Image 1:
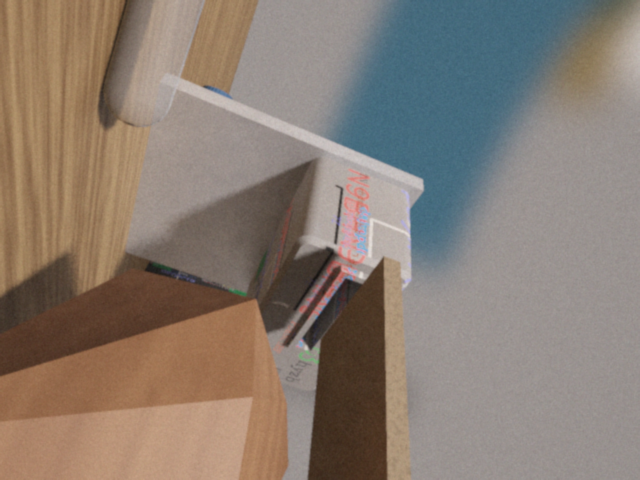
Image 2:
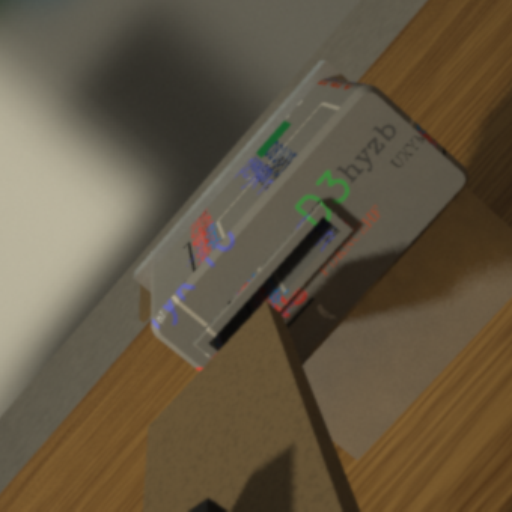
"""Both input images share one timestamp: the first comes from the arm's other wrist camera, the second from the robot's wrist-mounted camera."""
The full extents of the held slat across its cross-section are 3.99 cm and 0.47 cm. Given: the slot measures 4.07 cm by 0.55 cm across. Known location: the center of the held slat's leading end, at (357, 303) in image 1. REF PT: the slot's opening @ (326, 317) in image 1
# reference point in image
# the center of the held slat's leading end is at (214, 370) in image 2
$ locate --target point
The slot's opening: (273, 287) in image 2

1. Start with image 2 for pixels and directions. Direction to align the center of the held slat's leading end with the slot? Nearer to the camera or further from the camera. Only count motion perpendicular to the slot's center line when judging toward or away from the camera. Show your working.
Image 2: tip at (214, 370), slot at (273, 287)
Image 1: tip at (357, 303), slot at (326, 317)
Let g be the gap along the axis, d the offset away from image 2's camera, and s the offset to the right in image 2
s ≈ -19.2 mm
In image 2 it looks 10.1 mm out along the axis: 0.37 g + 0.92 d + 0.14 s = 10.1
In image 1 it looks -4.9 mm out along the axis: 0.8 g - 0.45 d + 0.39 s = -4.9
Solving: g = 9.0 mm, d = 10.3 mm
Final answer: nearer
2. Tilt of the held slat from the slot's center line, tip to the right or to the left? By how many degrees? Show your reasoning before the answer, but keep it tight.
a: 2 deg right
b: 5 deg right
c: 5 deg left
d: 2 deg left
Tip at (214, 370)
30 mm back along its center line: (223, 447)
If it were straight, that would be at (229, 444)
The difference has a component of 5.8 px to the left
At about 5.47 px/mm, that's 5.8 / 5.47 = 1.1 mm
Its tail end leans asin(1.1 / 30) = 2° that way, so its tip points to the right
Final answer: a
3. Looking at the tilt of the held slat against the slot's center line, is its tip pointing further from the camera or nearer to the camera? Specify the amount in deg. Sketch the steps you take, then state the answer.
If it were straight, the held slat would be seen about 26° from end-on
It's seen about 27° from end-on
Its tail end leans 27 - 26 = 1° further from the camera, so its tip points nearer to the camera
Final answer: nearer, 1 deg
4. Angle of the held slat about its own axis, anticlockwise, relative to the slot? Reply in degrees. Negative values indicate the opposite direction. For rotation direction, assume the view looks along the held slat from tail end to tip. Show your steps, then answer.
Across its tip, its midline runs from (155, 432) to (273, 306)
Matched to the slot, that would run from (156, 432) to (273, 306)
So it's rolled about 0°
Final answer: 0
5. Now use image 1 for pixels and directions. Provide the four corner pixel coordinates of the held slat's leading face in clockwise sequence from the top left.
(383, 255), (400, 261), (334, 343), (320, 338)
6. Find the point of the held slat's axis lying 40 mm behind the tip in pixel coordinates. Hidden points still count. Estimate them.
(352, 445)
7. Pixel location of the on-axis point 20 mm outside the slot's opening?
(319, 373)
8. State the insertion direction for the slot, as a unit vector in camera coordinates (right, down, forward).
[0.11, -0.70, 0.71]
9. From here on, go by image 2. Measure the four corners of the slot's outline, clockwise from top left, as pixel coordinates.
(323, 216), (340, 231), (225, 357), (208, 343)
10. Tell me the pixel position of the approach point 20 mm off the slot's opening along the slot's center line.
(290, 320)
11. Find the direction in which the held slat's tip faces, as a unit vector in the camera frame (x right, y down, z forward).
[-0.01, -0.16, 0.99]
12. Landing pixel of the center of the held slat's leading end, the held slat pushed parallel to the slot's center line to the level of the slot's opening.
(210, 353)
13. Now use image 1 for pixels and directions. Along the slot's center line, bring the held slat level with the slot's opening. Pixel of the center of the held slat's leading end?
(358, 278)
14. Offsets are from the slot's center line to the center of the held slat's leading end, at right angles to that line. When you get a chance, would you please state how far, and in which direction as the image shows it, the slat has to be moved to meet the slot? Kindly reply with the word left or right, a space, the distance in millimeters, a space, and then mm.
left 8.5 mm
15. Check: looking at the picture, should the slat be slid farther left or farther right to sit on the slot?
Farther left
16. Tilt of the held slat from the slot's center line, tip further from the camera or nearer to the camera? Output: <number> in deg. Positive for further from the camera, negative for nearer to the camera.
1
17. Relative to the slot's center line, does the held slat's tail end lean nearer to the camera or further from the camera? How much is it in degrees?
nearer, 1 deg
